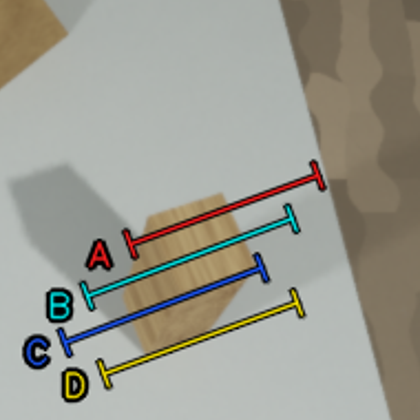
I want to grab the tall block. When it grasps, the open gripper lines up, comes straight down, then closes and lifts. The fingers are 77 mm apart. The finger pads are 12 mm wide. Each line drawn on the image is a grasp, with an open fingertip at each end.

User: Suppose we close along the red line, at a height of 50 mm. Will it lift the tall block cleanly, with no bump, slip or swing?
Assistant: No.
